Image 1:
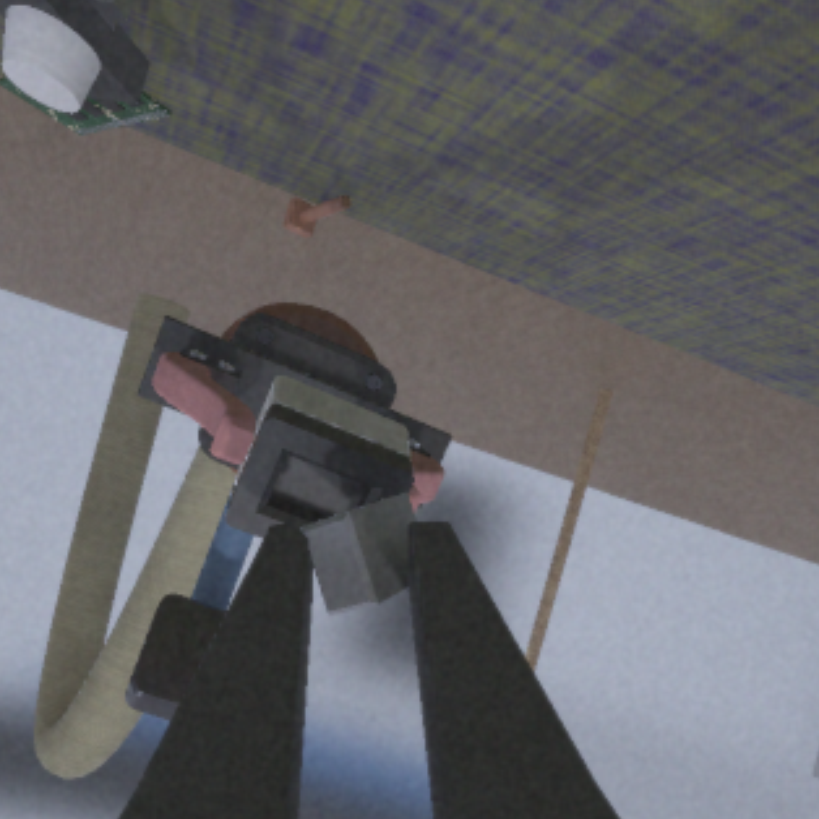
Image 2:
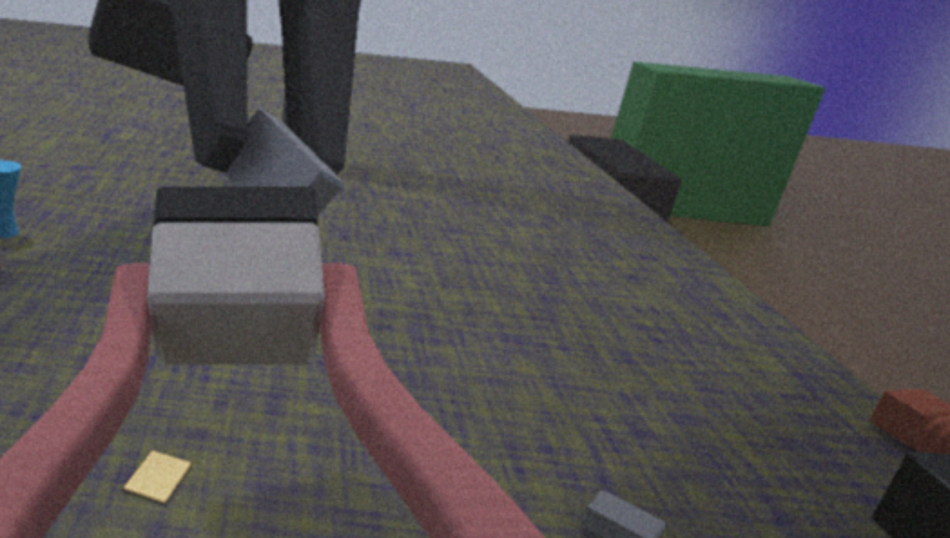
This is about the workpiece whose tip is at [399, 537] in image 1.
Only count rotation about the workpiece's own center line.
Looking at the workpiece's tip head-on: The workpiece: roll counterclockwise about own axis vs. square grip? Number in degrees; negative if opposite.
-18
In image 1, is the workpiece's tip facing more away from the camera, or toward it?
away
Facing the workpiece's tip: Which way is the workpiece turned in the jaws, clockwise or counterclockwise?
clockwise
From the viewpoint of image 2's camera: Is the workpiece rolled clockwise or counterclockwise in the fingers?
clockwise
